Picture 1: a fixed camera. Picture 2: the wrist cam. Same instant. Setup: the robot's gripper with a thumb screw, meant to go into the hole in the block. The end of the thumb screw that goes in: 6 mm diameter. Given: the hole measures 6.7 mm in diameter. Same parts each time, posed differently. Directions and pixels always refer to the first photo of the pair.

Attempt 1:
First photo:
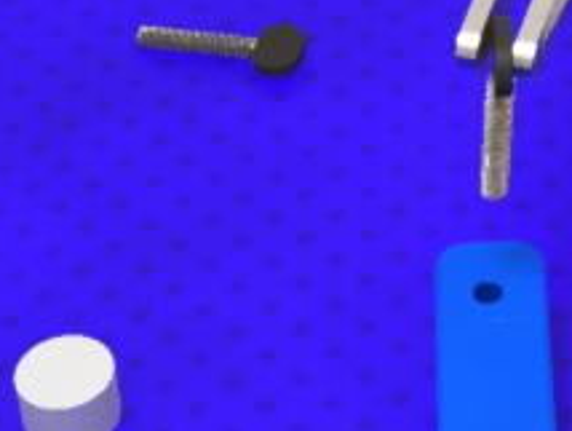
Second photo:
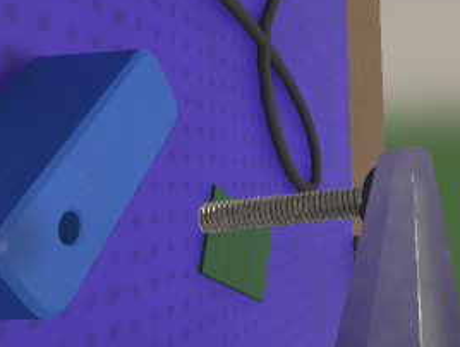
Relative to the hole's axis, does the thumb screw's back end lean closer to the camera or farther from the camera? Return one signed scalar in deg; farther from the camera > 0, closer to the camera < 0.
-1
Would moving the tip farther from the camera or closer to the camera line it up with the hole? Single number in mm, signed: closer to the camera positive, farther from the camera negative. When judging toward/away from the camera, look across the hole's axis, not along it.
1
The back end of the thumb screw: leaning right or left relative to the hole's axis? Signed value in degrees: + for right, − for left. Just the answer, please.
4
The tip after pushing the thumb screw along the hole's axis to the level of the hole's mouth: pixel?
[497, 288]
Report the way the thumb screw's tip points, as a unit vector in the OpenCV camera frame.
[-0.07, 0.80, 0.60]

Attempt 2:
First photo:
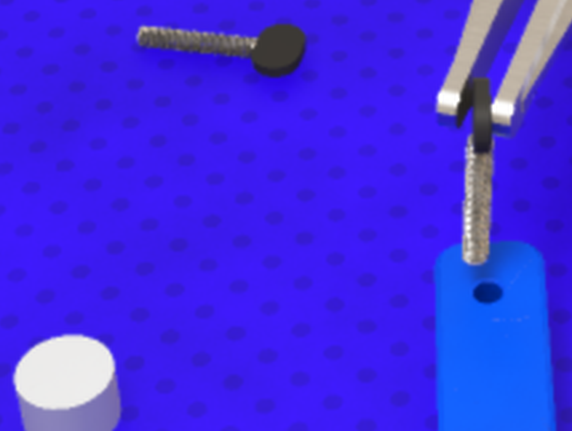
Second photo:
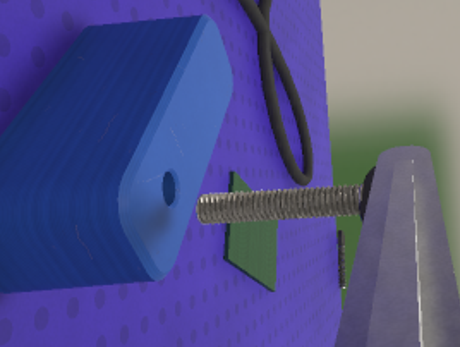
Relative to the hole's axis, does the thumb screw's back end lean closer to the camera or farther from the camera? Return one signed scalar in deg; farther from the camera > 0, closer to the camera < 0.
6
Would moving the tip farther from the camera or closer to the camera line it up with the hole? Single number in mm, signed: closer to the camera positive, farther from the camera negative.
4
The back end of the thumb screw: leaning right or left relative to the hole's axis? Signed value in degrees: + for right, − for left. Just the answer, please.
4
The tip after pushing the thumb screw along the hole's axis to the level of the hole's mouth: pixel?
[476, 278]
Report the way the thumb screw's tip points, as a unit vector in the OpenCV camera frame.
[-0.06, 0.86, 0.50]

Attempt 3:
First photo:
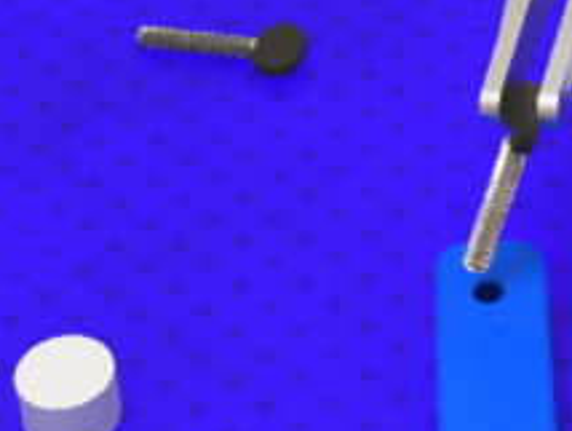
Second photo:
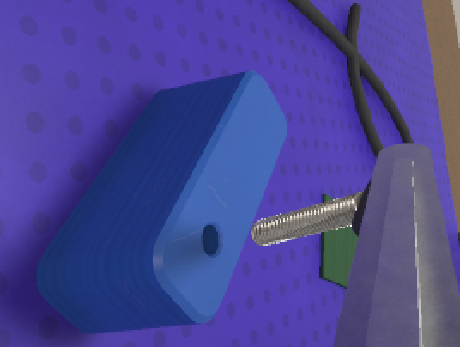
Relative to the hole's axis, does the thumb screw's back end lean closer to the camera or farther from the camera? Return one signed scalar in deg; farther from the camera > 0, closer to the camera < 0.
12
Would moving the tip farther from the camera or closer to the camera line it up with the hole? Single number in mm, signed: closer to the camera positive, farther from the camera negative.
-2
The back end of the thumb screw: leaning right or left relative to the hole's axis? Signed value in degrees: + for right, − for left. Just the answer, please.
18
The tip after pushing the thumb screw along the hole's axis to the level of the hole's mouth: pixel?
[476, 299]
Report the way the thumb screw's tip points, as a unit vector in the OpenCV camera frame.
[-0.30, 0.88, 0.37]

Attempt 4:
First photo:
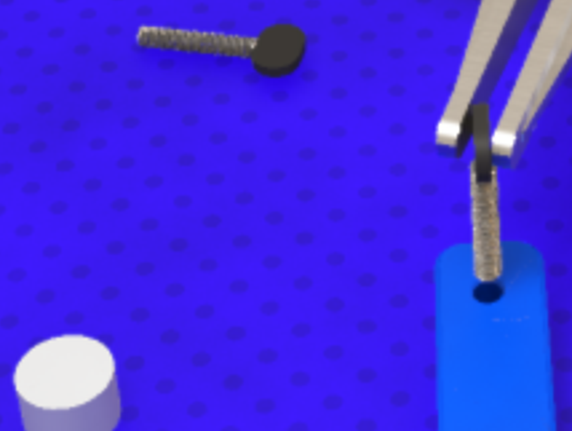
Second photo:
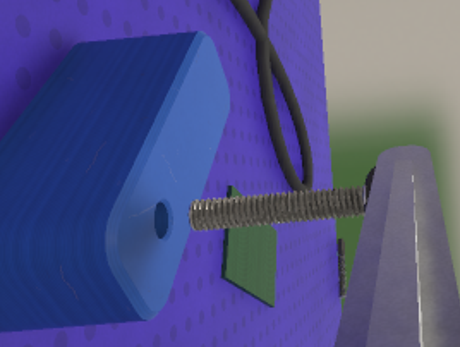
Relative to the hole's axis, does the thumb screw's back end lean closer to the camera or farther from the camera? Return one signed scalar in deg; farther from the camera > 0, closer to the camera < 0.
0
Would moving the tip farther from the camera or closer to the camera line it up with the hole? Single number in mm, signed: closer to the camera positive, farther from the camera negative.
0
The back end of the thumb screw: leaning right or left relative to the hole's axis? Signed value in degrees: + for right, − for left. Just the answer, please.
0
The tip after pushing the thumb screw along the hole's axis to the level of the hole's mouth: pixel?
[488, 291]
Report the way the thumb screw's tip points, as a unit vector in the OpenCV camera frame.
[0.01, 0.80, 0.59]

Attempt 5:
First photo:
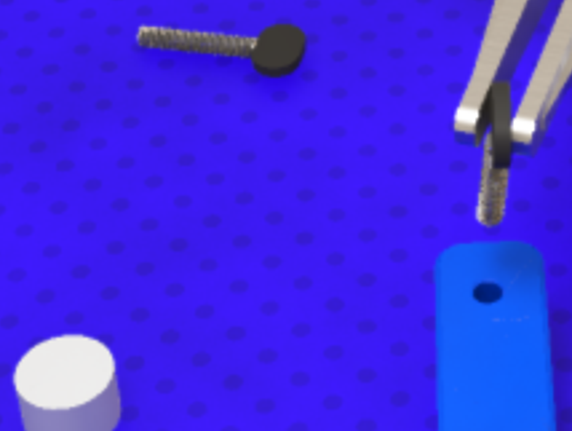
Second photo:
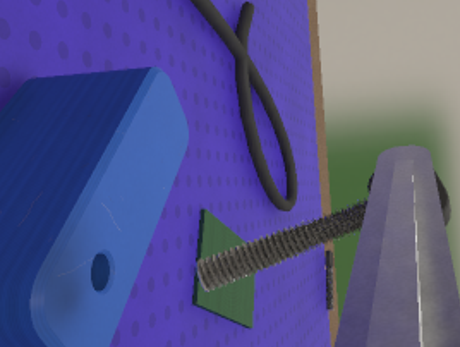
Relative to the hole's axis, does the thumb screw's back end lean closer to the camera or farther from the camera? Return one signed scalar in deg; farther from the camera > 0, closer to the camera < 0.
-18
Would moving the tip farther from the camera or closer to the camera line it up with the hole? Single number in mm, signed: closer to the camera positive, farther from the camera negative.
4
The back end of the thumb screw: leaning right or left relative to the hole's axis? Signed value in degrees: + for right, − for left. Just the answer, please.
4
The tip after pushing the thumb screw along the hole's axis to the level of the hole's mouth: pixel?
[492, 278]
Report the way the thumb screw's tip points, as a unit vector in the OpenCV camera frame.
[-0.09, 0.59, 0.80]

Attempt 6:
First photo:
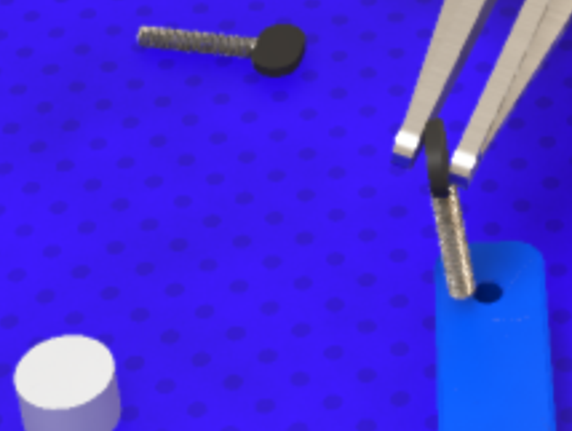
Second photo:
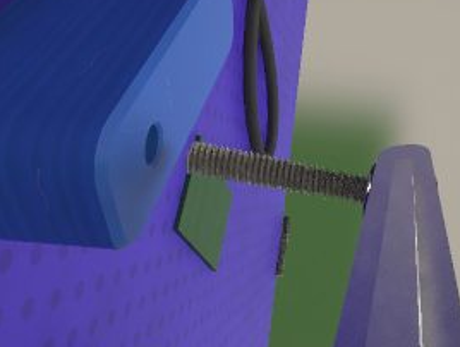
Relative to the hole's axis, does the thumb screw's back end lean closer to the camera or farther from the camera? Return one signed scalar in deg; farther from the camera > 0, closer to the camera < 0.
2
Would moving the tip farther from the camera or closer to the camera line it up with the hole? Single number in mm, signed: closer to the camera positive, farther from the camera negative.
-4
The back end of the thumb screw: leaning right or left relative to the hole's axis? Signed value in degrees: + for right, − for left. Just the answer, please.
-6
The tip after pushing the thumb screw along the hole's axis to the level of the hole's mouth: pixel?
[462, 303]
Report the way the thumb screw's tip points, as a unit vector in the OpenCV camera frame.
[0.11, 0.82, 0.56]
